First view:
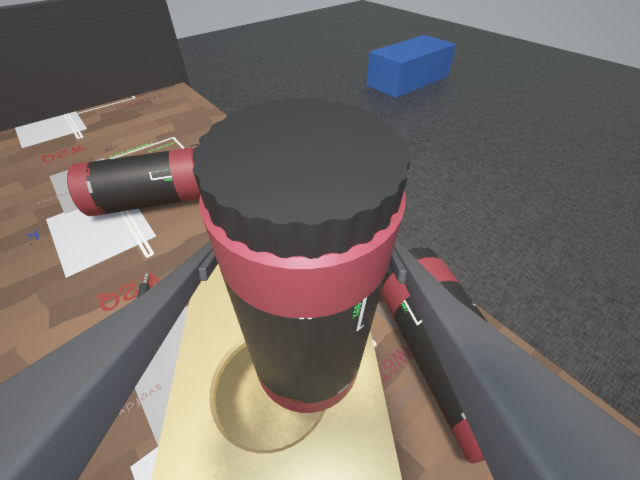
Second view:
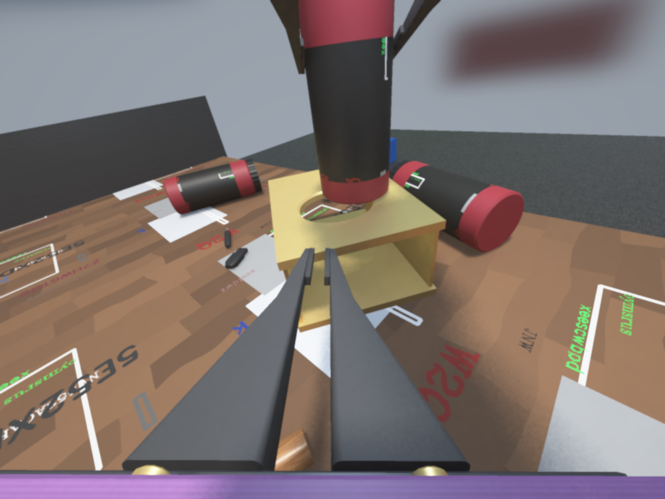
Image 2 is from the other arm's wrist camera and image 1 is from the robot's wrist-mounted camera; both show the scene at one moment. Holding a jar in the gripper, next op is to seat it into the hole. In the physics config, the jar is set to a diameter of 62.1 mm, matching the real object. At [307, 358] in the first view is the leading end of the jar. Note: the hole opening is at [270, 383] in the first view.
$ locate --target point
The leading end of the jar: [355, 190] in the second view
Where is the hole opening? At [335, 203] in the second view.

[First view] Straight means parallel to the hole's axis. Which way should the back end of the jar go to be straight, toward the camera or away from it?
Away from the camera, by 2°.
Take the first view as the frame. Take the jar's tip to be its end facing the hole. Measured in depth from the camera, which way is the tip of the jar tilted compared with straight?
Away from the camera
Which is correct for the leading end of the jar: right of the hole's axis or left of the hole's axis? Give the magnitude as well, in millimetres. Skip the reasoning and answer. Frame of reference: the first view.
24 mm right
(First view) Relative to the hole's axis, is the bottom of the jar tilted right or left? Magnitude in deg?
1 deg left
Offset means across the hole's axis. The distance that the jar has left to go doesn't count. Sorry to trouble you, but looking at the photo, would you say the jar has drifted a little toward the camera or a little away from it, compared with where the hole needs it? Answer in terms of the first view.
away
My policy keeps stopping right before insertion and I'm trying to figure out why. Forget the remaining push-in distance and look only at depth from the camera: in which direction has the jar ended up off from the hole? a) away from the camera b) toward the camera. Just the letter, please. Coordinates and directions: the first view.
a
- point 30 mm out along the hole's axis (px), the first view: [264, 361]
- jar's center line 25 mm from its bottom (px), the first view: [307, 340]
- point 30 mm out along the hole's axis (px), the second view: [330, 170]
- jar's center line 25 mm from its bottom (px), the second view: [353, 163]
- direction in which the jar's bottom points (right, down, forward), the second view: [0.11, 0.79, 0.61]
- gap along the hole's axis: 3 mm
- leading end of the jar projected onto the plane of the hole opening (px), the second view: [355, 192]
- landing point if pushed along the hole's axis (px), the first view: [308, 360]
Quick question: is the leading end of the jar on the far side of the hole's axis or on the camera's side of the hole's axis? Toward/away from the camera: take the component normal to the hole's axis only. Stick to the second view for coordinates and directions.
far side
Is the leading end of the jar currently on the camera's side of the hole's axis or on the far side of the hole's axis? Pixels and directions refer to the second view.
far side
